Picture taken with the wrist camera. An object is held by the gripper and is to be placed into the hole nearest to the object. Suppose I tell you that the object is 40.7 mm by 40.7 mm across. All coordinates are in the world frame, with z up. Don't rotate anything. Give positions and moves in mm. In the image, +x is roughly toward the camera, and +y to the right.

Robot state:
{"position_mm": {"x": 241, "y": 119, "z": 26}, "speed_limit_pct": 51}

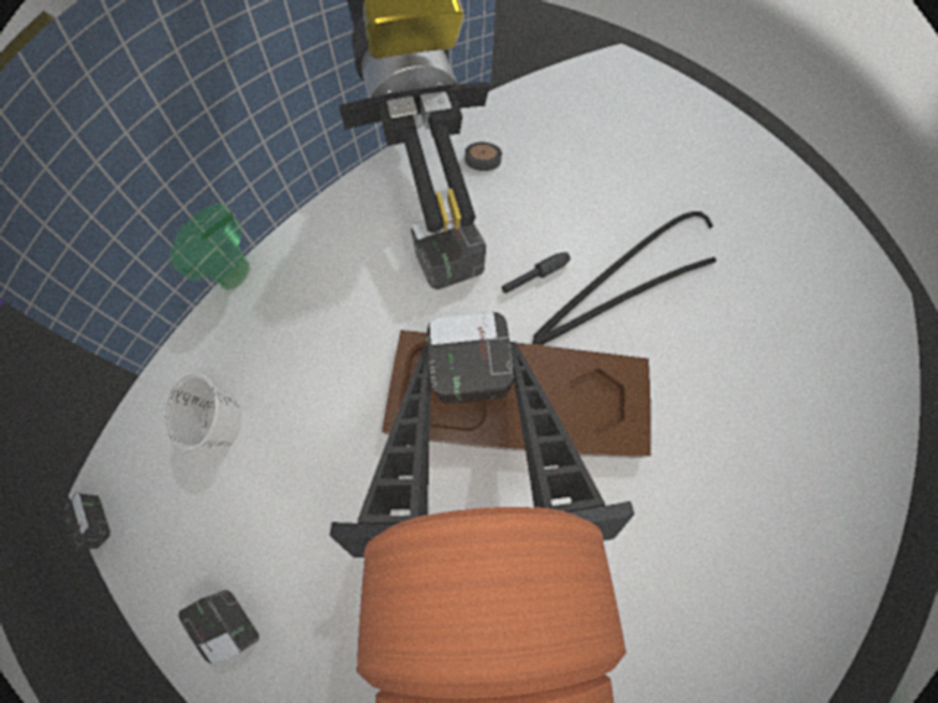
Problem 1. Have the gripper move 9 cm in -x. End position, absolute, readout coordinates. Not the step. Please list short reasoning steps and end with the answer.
Now at {"x": 241, "y": 119, "z": 26}
Move by {"x": -90, "y": 0, "z": 0}
x: 241 - 90 = 151
y: 119 + 0 = 119
z: 26 + 0 = 26
=> {"x": 151, "y": 119, "z": 26}
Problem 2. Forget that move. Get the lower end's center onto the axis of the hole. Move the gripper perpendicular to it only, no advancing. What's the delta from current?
{"x": 8, "y": -15, "z": 0}
